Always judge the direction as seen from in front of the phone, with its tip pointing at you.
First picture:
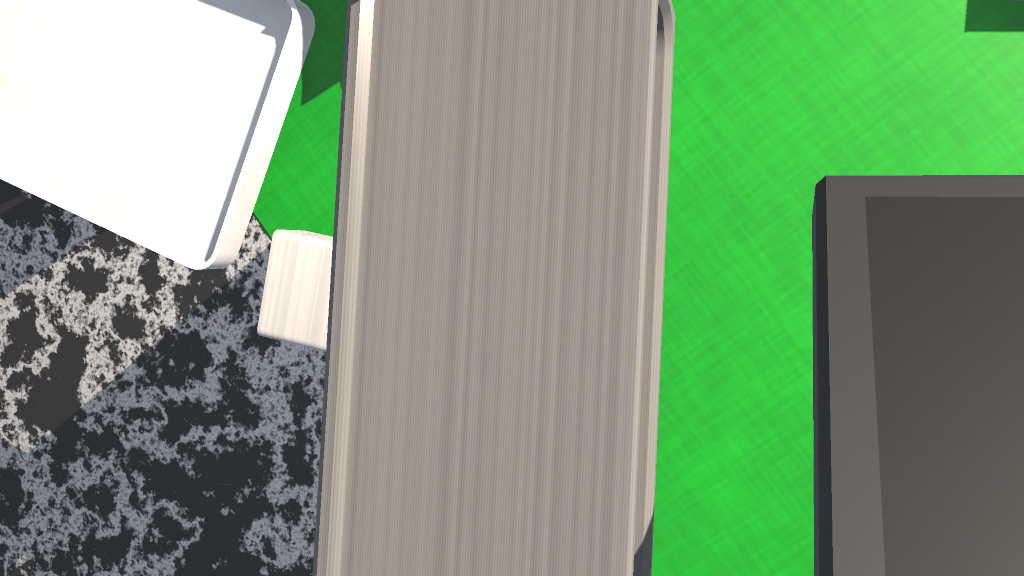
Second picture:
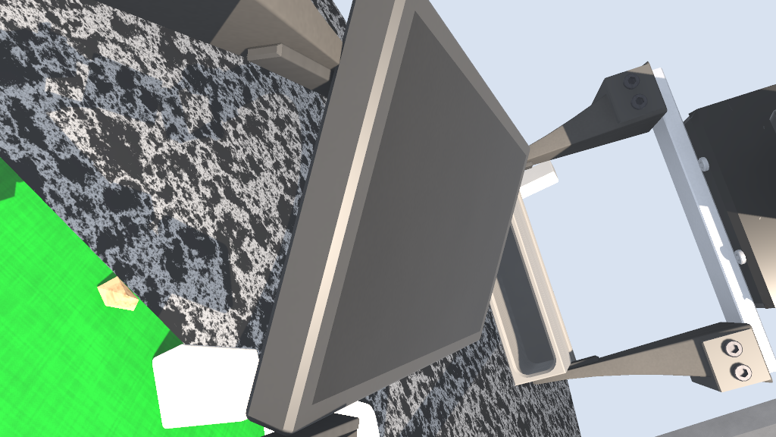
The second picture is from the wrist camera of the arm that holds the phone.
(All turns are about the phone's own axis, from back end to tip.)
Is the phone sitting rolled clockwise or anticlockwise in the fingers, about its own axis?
Anticlockwise
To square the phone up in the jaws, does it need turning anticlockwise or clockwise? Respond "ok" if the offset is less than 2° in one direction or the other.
Clockwise
